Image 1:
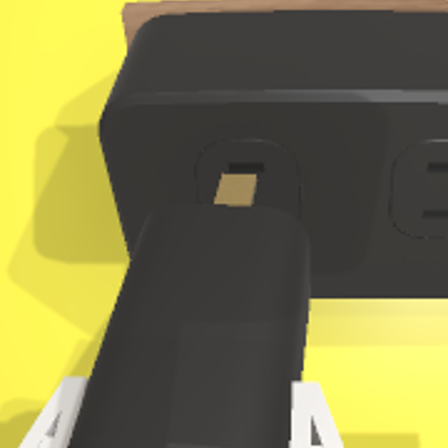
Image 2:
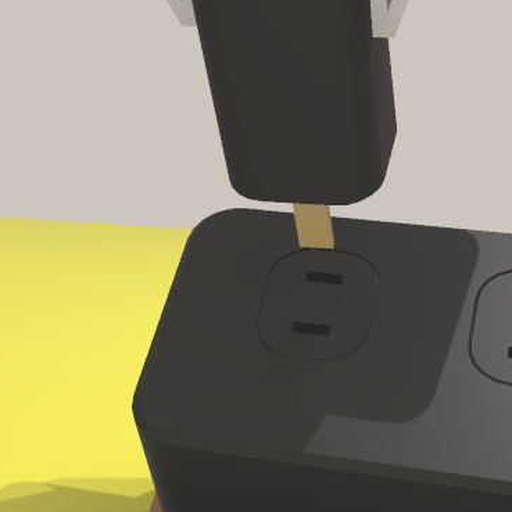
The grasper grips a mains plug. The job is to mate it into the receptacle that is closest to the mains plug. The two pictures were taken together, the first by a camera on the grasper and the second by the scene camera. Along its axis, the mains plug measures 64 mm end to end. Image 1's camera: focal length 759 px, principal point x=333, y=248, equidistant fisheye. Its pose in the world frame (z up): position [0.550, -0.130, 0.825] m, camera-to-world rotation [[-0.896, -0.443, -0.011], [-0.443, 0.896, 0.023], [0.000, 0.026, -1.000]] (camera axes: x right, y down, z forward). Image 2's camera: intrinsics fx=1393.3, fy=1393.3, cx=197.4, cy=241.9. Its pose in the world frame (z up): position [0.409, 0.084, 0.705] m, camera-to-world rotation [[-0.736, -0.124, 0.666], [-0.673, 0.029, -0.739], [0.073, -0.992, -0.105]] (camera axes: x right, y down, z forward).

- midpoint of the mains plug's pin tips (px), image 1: x=242, y=203
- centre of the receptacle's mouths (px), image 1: x=248, y=191
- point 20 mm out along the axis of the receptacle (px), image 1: x=240, y=260
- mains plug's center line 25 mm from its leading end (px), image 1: x=220, y=297
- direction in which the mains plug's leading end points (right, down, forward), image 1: [0.05, -0.66, 0.75]
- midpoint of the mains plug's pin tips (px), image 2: x=324, y=222
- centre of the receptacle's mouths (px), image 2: x=317, y=302
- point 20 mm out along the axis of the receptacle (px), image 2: x=309, y=233
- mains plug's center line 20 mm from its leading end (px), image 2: x=311, y=142
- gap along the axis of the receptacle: 13.5 mm
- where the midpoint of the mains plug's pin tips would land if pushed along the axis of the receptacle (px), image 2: x=329, y=269
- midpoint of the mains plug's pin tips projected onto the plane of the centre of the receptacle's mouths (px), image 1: x=248, y=159
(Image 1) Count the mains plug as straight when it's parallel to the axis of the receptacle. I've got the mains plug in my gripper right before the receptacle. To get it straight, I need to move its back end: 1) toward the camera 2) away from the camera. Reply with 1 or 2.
2
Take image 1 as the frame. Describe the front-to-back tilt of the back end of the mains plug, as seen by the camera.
Leaning toward the camera
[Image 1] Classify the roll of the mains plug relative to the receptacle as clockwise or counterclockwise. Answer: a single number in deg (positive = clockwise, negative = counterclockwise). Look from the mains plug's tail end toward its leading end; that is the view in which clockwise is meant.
0
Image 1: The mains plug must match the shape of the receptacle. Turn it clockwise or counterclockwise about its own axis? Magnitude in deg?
0°
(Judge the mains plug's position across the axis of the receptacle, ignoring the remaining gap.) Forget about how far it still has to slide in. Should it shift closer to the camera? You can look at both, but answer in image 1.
No
